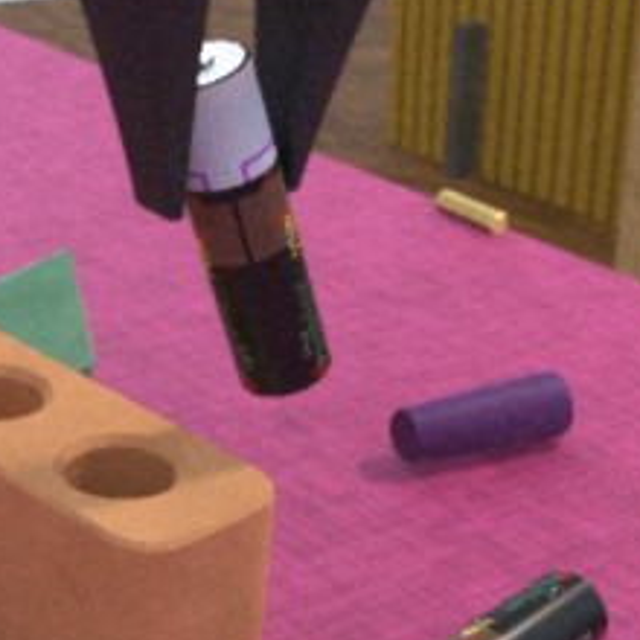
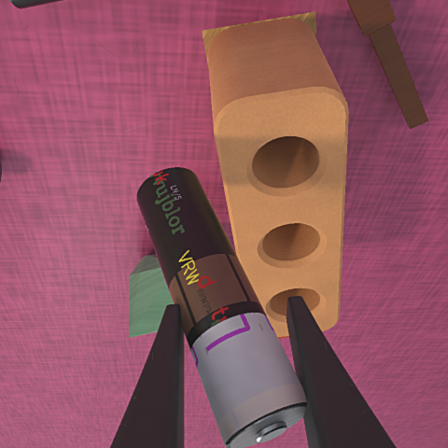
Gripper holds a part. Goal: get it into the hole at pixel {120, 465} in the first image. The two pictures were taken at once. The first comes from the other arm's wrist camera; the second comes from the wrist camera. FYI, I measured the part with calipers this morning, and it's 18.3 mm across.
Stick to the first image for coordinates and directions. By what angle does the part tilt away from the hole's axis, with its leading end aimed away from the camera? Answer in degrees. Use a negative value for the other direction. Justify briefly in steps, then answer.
If it were straight, the part would be seen about 64° from end-on
It's seen about 57° from end-on
Its rear end leans 64 - 57 = 7° toward the camera, so its leading end points away from the camera
Answer: +7

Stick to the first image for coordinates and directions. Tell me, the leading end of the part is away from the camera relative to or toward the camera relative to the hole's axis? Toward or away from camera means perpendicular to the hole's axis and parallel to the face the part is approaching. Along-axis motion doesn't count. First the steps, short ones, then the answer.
The first image: leading end at (285, 370), hole at (120, 465)
The second image: leading end at (167, 190), hole at (286, 167)
Let g be the gap along the axis, d the offset away from the first image's camera, and s the offset to the right in the first image
s ≈ 30.3 mm
In the first image it looks 19.6 mm out along the axis: 0.87 g + 0.5 d - 0.03 s = 19.6
In the second image it looks -33.7 mm across the axis (right is positive): -0.82 d - 0.58 s = -33.7
Solving: g = 12.3 mm, d = 19.7 mm
Answer: Away

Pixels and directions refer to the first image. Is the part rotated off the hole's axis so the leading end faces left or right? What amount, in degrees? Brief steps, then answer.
Leading end at (285, 370)
50 mm back along its center line: (220, 142)
If it were straight, that would be at (308, 121)
The difference has a component of 87.7 px left
At about 5.6 px/mm, that's 87.7 / 5.6 = 15.7 mm
Its rear end leans asin(15.7 / 50) = 18° that way, so its leading end points right
Answer: Right, 18°
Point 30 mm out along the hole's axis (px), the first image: (126, 319)
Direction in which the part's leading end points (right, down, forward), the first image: [0.24, 0.76, 0.60]
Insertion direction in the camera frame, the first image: [-0.07, 0.86, 0.51]
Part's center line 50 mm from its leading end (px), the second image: (238, 355)
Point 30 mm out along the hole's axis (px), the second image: (305, 242)
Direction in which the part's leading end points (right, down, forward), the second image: [-0.35, -0.67, 0.65]
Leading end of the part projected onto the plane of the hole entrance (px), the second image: (169, 162)
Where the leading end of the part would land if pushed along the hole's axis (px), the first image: (280, 425)

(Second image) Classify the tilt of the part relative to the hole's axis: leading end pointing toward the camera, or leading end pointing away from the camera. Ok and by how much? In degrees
Toward, 8°

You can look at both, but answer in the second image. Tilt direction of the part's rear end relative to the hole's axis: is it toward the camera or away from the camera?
Away
